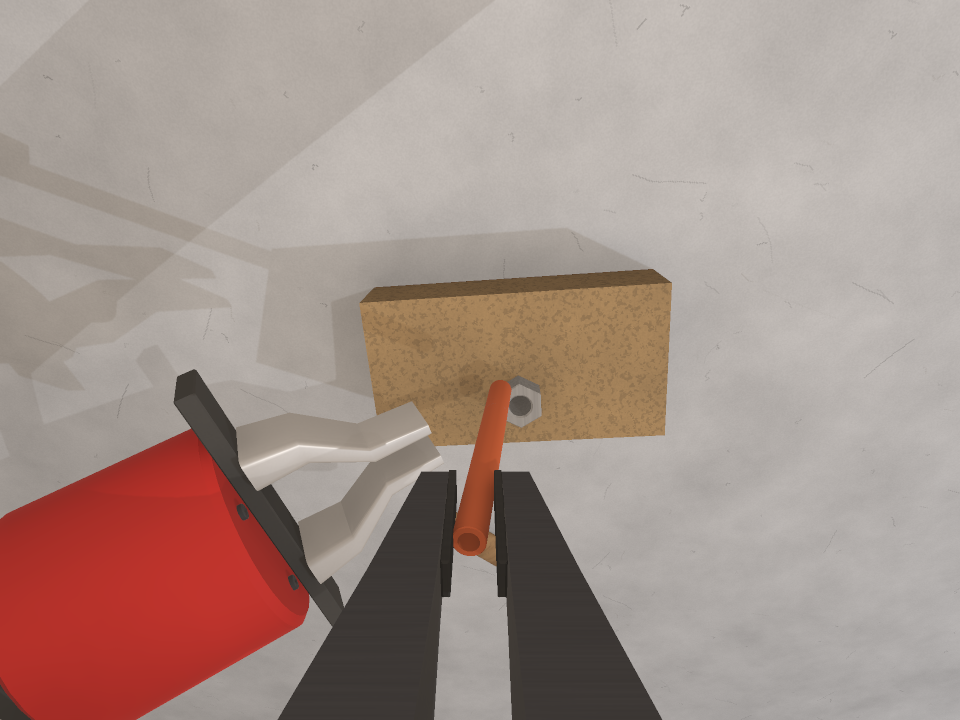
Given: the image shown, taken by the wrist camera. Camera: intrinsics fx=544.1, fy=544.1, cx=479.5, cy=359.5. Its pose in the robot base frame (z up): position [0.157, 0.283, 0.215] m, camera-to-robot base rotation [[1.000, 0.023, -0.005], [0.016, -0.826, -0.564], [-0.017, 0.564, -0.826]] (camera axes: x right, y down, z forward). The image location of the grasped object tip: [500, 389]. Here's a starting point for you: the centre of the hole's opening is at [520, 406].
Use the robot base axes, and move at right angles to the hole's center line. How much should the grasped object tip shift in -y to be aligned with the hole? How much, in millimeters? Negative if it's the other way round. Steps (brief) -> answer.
Move right ≈ 7.4 mm, along [1.00, 0.08, 0.00]
Move away from the camera ≈ 10.8 mm, along [0.07, -0.97, 0.24]
y: 7.4 × 0.08 + 10.8 × -0.97 = -9.9 mm
Answer: +9.9

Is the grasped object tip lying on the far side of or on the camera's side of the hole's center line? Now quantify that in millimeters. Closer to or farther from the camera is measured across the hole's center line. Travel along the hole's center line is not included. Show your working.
Leading end at [500, 389], hole at [520, 406]
Gap along the axis ≈ 7.4 mm
Pushed straight in, it lands at [500, 382]
Its miss has a component of 24.9 px towards the camera
Scale that way ≈ 2.31 px/mm
Offset = 24.9 / 2.31 = 10.8 mm
Answer: camera's side, 10.8 mm

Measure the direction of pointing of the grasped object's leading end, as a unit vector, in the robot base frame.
[0.10, -0.24, -0.97]

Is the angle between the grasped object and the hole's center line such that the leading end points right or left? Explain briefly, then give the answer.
Leading end at [500, 389]
50 mm back along its center line: [486, 456]
If it were straight, that would be at [500, 457]
The difference has a component of 13.8 px left
At about 3.39 px/mm, that's 13.8 / 3.39 = 4.1 mm
Its rear end leans asin(4.1 / 50) = 5° that way, so its leading end points right
Answer: right

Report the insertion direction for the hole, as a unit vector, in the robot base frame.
[0.02, -0.24, -0.97]

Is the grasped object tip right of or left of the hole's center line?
left

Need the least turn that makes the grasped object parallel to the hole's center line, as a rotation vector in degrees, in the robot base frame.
[0, 5, -1]

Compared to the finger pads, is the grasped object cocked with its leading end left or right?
right
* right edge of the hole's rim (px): [531, 406]
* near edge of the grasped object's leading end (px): [500, 379]
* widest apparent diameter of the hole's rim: 22 px
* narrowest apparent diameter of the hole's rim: 20 px
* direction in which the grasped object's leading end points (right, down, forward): [0.12, -0.34, 0.93]
